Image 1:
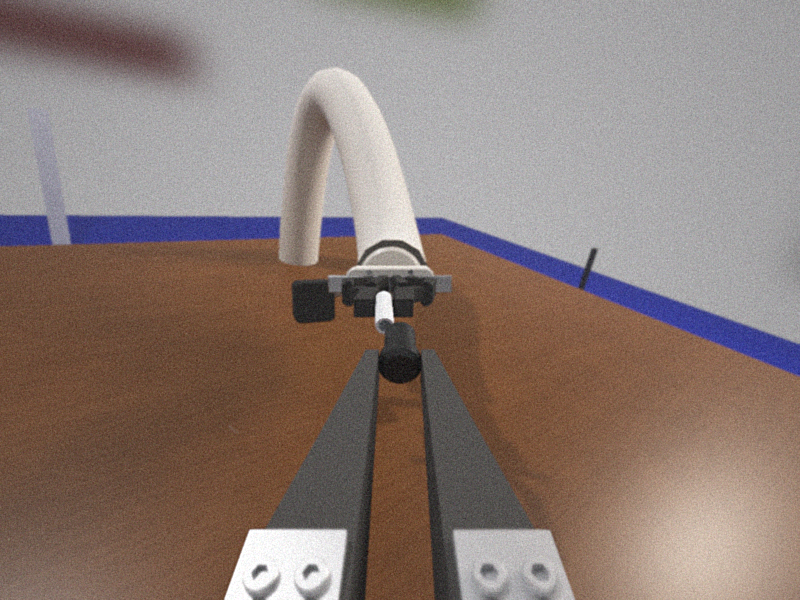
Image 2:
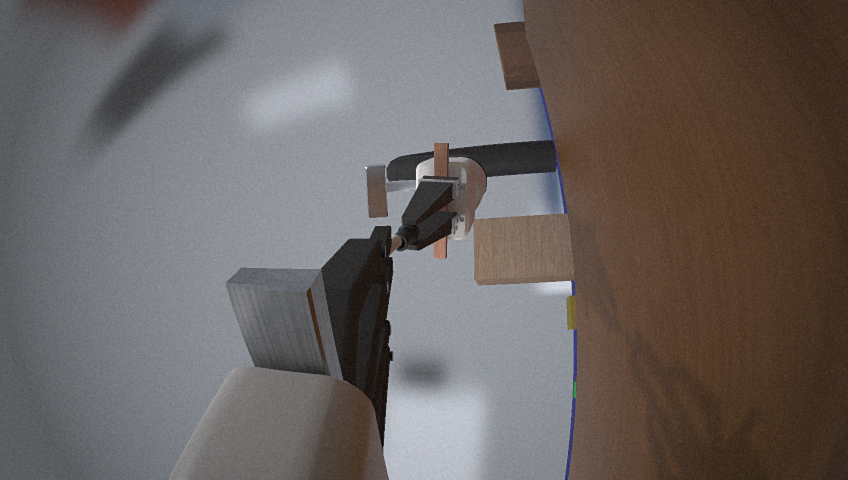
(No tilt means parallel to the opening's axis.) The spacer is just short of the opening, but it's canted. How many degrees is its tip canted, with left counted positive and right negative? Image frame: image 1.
-3°

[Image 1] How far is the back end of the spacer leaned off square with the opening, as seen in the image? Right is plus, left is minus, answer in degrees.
-3°

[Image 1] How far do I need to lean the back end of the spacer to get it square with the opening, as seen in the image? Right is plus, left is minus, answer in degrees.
3°

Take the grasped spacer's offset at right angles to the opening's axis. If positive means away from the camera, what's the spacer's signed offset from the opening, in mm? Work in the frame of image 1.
+3 mm

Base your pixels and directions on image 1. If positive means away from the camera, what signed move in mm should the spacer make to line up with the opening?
-3 mm

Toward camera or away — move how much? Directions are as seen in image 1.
3 mm toward the camera.

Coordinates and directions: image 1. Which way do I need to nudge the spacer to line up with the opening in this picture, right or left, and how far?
Right, 7 mm

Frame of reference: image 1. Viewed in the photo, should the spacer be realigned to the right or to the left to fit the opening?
Right
